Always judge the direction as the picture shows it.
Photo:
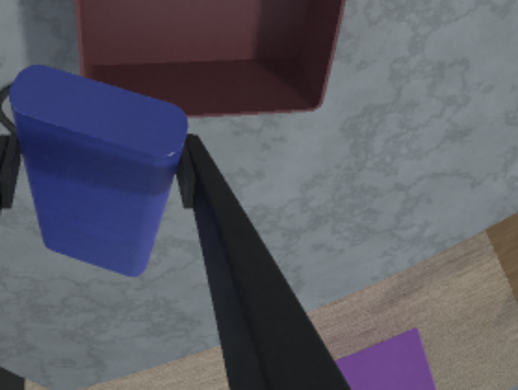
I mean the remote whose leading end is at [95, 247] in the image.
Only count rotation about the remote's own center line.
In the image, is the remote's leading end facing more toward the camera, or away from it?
away

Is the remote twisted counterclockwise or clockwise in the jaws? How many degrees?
clockwise, 20°

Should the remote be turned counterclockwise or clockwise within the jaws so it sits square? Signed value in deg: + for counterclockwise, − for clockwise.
20
